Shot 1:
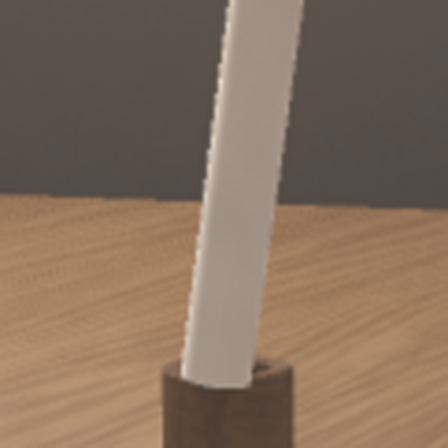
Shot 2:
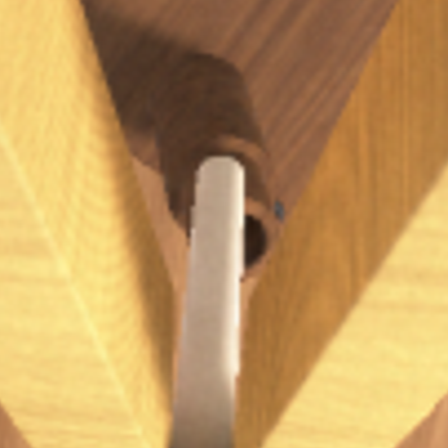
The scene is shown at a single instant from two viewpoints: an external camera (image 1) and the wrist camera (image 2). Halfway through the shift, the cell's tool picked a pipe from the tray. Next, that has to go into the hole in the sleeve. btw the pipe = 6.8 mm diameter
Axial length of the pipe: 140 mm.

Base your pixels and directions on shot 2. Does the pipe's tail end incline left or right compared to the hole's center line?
left

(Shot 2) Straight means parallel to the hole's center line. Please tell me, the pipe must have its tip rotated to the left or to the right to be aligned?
To the left.

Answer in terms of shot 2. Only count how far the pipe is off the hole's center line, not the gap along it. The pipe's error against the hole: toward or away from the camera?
Toward

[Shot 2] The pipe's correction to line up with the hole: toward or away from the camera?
Away

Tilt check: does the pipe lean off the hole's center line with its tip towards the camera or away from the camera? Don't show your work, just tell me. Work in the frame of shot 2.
away

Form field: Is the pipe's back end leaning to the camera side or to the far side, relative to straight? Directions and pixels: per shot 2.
The back end leans 3° to the camera side.

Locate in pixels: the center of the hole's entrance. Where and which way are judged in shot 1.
(227, 365)

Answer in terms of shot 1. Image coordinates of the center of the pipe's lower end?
(215, 378)

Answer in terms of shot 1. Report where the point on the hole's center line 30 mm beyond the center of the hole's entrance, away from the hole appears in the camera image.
(224, 67)

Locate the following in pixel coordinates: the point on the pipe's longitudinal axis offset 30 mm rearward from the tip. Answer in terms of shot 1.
(257, 68)

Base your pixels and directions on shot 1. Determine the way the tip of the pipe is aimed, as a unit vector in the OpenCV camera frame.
[-0.11, 0.97, 0.23]

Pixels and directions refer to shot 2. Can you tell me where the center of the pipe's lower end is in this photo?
(220, 178)

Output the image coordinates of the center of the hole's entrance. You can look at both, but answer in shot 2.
(235, 242)

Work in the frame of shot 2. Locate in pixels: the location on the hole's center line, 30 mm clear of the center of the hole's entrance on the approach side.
(265, 353)

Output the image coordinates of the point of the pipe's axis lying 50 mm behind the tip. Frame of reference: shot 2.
(206, 373)

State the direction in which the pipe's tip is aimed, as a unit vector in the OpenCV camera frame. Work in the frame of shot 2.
[0.06, -0.65, 0.76]

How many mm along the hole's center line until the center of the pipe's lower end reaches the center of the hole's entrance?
0.7 mm

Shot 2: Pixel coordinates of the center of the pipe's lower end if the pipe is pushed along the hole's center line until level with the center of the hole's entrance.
(220, 176)

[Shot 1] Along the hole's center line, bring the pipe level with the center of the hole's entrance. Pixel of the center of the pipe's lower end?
(215, 385)

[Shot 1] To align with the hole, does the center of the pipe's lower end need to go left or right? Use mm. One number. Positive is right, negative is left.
+1.2

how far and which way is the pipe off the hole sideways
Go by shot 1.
1.2 mm left
